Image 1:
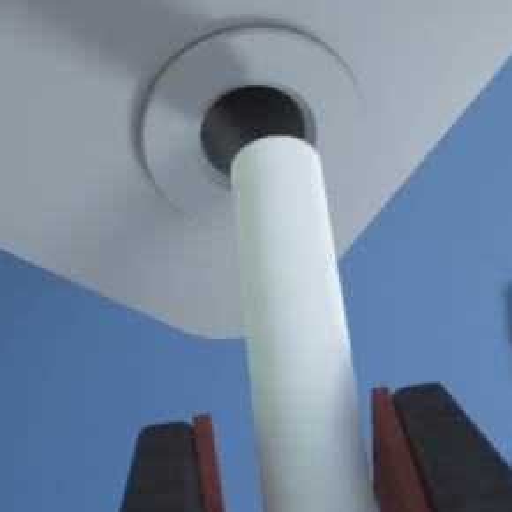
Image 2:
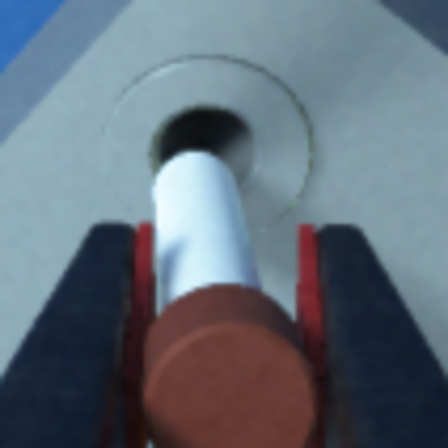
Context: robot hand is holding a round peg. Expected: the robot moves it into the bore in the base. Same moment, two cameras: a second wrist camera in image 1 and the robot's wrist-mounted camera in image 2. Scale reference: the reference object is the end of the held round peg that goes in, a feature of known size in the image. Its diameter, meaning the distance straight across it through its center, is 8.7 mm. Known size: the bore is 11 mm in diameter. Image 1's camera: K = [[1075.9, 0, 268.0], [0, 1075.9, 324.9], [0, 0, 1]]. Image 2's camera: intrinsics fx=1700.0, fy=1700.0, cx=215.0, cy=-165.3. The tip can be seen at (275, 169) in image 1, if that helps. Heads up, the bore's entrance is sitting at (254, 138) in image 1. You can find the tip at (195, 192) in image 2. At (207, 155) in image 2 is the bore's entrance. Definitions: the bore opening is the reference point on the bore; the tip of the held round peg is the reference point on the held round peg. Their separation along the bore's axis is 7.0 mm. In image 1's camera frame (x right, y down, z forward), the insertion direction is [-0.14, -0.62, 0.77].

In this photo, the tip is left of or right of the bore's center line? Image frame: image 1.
Right
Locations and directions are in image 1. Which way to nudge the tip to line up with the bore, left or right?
Left
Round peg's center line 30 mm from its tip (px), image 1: (310, 439)
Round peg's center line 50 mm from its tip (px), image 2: (225, 372)
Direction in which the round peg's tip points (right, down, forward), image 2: [-0.06, -0.07, 1.00]
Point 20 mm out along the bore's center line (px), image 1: (283, 249)
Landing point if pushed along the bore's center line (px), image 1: (265, 134)
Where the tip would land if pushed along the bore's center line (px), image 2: (196, 158)
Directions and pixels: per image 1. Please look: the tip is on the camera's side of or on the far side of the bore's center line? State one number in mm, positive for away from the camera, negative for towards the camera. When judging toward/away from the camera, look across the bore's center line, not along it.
0
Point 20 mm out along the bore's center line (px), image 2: (204, 258)
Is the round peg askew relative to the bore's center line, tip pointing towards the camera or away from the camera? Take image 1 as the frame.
Towards
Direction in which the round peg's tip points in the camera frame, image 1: [-0.09, -0.81, 0.58]
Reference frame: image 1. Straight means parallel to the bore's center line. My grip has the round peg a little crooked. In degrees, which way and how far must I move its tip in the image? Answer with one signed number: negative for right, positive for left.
6.1°
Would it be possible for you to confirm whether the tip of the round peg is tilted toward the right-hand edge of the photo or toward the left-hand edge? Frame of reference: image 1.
It is tilted toward the right-hand edge.
